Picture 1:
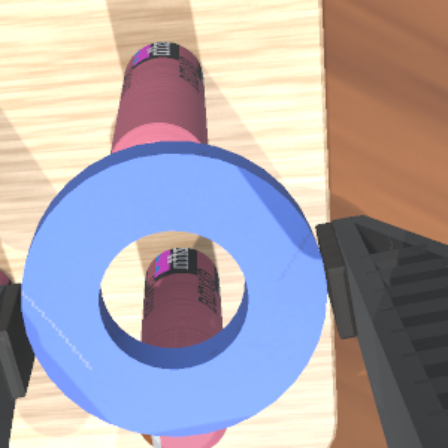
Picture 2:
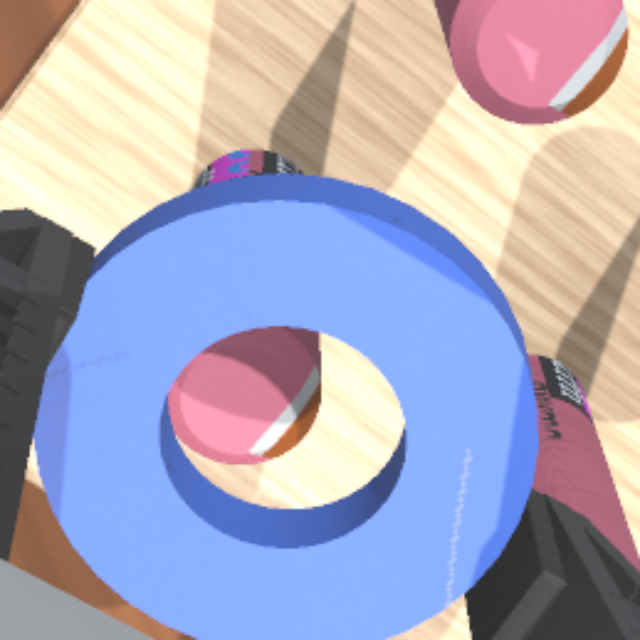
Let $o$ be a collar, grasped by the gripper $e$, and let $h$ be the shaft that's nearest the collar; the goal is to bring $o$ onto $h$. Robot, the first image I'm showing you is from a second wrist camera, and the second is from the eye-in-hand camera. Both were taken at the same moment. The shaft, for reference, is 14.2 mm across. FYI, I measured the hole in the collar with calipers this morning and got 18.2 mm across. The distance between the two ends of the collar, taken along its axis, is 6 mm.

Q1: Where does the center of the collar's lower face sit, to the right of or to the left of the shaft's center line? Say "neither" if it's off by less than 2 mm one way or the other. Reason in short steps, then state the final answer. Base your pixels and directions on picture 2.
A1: Leading end at (286, 403), shaft at (239, 401)
Gap along the axis ≈ 17.2 mm
Pushed straight on, it lands at (287, 320)
Its miss has a component of 44.9 px to the right
Scale that way ≈ 11.72 px/mm
Offset = 44.9 / 11.72 = 3.8 mm
Answer: right

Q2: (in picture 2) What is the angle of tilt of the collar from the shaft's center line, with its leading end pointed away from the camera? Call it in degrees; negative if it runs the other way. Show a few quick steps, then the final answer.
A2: If it were straight, the collar would be seen about 24° from end-on
It's seen about 25° from end-on
Its back end leans 25 - 24 = 1° further from the camera, so its leading end points nearer to the camera
Answer: -1

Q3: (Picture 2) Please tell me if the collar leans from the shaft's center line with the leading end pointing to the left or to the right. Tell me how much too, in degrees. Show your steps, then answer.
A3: Leading end at (286, 403)
10 mm back along its center line: (279, 463)
If it were straight, that would be at (285, 460)
The difference has a component of 6.8 px to the left
At about 13.98 px/mm, that's 6.8 / 13.98 = 0.5 mm
Its back end leans asin(0.5 / 10) = 3° that way, so its leading end points to the right
Answer: right, 3°

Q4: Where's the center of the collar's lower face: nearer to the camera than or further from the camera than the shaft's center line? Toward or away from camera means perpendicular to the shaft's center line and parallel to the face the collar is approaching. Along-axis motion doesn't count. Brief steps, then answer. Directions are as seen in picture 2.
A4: Picture 2: leading end at (286, 403), shaft at (239, 401)
Picture 1: leading end at (172, 282), shaft at (158, 176)
Let g be the gap along the axis, d the offset away from picture 2's camera, and s the offset to the right in picture 2
s ≈ 3.8 mm
In picture 2 it looks 0.0 mm out along the axis: 0.41 g + 0.91 d - 0.03 s = 0.0
In picture 1 it looks 13.3 mm out along the axis: 0.33 g - 0.68 d + 0.65 s = 13.3
Solving: g = 17.2 mm, d = -7.6 mm
Answer: nearer
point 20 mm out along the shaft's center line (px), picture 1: (155, 230)
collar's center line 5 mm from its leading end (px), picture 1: (173, 297)
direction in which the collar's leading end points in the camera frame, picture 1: [0.04, -0.35, 0.94]
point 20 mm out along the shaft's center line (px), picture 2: (232, 507)
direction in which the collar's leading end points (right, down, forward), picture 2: [0.11, -0.41, 0.91]
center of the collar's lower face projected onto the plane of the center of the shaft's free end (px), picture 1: (173, 232)

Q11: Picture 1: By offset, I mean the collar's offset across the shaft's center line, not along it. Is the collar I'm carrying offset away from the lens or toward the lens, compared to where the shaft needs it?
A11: It's offset away from the lens.

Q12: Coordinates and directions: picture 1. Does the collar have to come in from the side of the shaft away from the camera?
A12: Yes
